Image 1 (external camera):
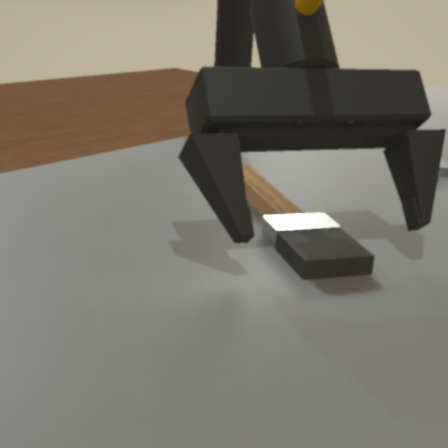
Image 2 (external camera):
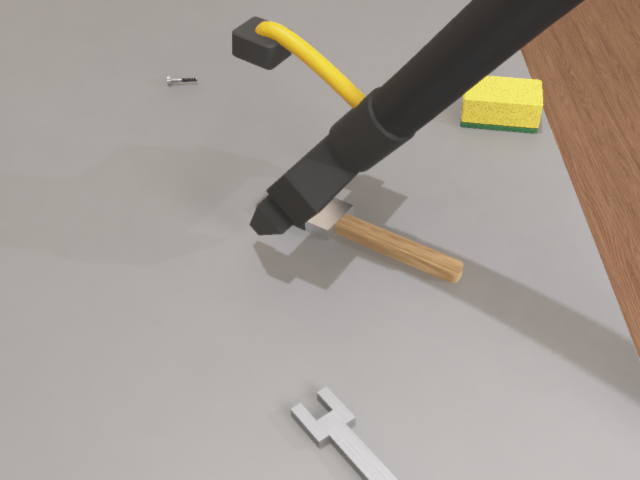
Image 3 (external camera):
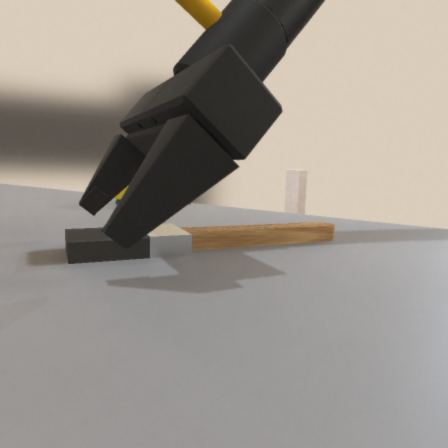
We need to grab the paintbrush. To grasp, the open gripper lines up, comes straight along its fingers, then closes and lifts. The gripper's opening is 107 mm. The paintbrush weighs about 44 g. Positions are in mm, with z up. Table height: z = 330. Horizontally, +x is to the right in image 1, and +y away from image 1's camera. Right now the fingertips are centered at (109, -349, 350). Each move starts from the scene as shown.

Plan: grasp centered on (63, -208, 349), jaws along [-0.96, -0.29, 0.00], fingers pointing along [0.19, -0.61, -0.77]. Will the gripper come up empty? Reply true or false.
true

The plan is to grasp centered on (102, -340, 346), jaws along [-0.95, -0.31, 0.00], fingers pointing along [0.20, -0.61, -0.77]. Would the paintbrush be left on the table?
Yes

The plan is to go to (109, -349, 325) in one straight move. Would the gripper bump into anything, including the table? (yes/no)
yes

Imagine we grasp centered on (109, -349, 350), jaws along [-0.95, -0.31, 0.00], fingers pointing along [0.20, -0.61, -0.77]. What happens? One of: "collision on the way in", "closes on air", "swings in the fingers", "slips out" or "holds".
closes on air

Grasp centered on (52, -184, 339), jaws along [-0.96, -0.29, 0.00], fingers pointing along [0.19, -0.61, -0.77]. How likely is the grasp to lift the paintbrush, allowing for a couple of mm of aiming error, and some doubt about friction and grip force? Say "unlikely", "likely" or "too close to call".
too close to call

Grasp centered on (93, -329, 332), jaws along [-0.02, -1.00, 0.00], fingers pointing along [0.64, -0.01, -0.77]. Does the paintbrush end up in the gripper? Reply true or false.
false
